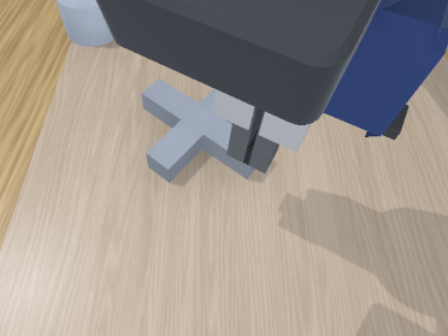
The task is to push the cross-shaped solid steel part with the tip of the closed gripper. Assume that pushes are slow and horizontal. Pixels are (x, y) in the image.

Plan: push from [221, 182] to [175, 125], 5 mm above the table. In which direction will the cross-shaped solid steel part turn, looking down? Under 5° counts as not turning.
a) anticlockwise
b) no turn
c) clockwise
c

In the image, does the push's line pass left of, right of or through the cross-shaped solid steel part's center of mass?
Left of it

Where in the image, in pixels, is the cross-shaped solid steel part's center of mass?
[200, 126]

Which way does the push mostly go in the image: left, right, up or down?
up
